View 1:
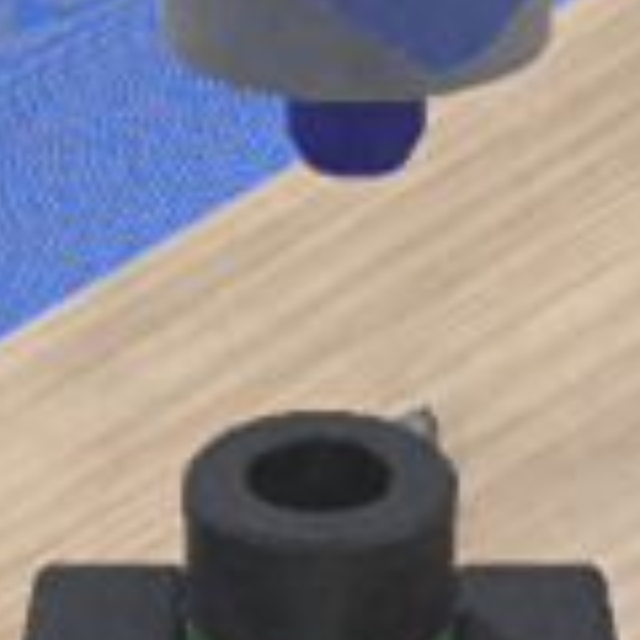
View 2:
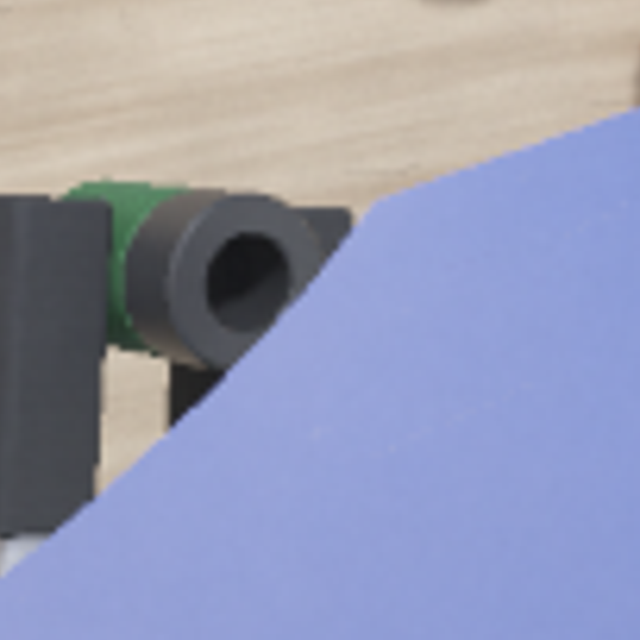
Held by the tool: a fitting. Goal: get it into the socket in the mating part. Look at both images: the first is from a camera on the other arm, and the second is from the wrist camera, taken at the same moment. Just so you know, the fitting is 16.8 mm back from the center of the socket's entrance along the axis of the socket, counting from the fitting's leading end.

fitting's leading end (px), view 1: (355, 157)
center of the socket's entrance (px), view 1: (320, 472)
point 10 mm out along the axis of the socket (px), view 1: (320, 287)
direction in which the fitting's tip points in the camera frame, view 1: [0.01, 0.90, 0.44]
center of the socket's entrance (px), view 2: (250, 283)
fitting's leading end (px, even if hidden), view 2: (399, 309)
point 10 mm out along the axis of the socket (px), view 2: (324, 294)
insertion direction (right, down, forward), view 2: [-0.64, 0.00, 0.77]
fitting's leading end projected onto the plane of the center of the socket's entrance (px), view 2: (269, 290)
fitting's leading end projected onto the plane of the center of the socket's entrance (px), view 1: (353, 477)
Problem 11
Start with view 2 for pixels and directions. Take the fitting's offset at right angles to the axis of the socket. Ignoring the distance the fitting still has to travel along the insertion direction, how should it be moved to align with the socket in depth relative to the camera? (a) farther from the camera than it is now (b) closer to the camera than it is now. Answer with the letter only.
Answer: b
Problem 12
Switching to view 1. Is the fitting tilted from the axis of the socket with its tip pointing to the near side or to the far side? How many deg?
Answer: 1° to the far side
